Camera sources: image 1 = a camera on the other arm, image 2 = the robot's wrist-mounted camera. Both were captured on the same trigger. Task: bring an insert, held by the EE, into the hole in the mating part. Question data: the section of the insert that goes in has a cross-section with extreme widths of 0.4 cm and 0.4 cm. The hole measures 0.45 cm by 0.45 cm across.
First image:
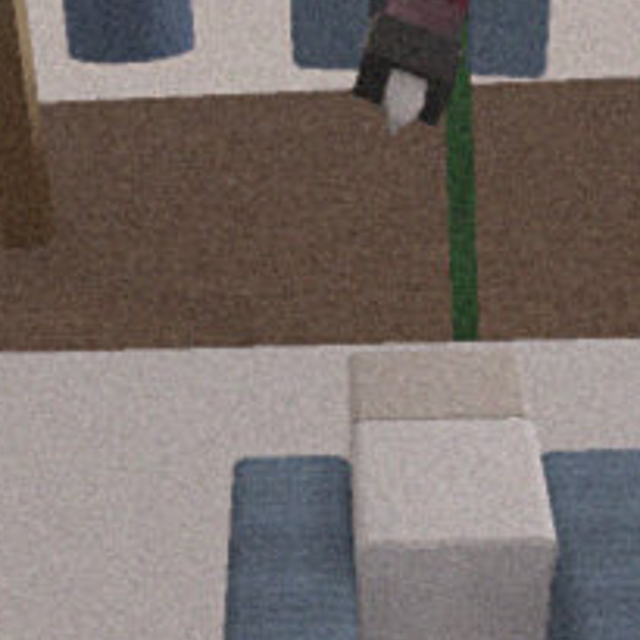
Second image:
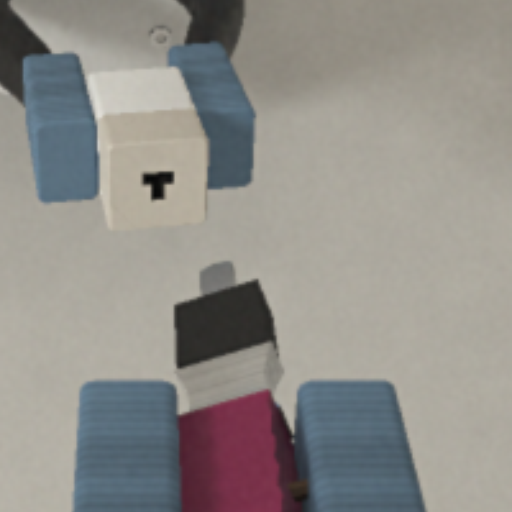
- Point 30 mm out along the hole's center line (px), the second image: (196, 307)
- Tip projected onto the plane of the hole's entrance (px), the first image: (415, 326)
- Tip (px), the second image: (219, 268)

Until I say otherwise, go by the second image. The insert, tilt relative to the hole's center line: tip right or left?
Right
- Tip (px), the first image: (395, 126)
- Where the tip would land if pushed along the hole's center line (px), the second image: (169, 126)
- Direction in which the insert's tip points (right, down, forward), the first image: [-0.15, 0.56, -0.82]
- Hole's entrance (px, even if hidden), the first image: (432, 416)
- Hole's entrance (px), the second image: (158, 186)
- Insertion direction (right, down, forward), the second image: [-0.14, -0.54, 0.83]

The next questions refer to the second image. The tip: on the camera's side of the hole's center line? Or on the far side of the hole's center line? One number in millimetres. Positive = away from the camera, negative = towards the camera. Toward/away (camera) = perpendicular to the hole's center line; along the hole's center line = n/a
-8.8

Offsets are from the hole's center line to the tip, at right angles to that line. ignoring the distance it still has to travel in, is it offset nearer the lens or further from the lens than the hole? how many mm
nearer the lens, 8.8 mm
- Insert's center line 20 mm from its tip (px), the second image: (229, 376)
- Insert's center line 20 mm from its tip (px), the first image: (413, 44)
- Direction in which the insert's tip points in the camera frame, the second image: [0.01, -0.55, 0.83]

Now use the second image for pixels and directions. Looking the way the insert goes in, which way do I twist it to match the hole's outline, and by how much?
Clockwise, 21°
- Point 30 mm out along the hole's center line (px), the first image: (412, 235)
